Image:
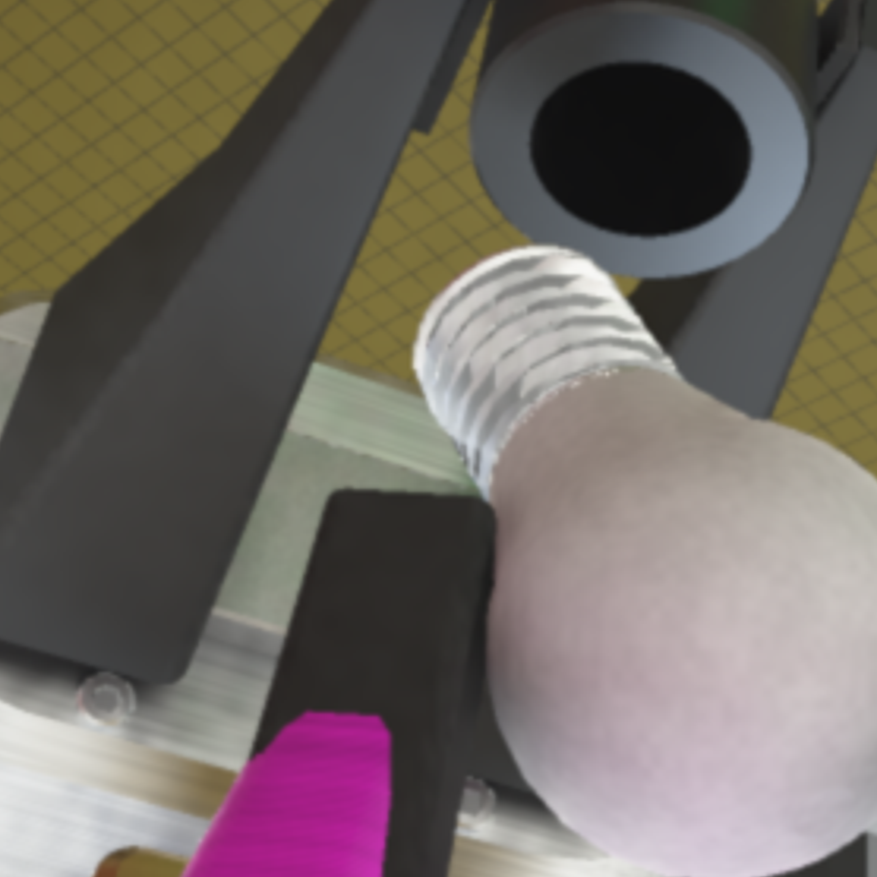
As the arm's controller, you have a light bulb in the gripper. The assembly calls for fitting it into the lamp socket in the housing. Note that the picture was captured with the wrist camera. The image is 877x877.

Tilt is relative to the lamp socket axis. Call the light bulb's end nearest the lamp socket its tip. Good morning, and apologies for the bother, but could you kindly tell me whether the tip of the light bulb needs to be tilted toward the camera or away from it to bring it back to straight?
Toward

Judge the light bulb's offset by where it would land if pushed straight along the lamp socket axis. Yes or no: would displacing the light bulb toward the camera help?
Yes

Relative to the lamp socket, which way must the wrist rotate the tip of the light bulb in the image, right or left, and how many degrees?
Right, 27.3 degrees

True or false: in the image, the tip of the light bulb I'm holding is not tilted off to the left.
False

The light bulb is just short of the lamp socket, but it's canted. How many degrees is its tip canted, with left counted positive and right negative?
+27.3°

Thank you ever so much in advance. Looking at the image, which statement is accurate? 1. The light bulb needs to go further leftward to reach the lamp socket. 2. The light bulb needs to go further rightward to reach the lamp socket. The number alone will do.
2

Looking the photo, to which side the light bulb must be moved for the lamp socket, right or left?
Right
